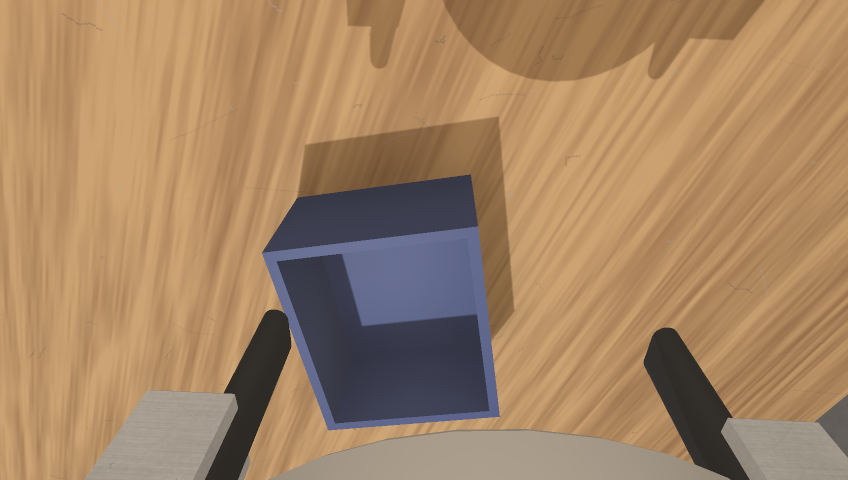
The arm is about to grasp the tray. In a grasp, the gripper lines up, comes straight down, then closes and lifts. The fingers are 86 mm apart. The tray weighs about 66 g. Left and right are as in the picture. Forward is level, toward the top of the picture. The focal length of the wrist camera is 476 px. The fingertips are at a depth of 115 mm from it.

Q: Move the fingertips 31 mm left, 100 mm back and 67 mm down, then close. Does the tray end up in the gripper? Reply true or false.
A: false

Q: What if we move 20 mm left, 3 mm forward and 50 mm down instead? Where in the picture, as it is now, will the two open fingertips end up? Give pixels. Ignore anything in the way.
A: (272, 221) and (530, 232)

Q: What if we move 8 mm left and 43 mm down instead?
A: (305, 240) and (571, 252)
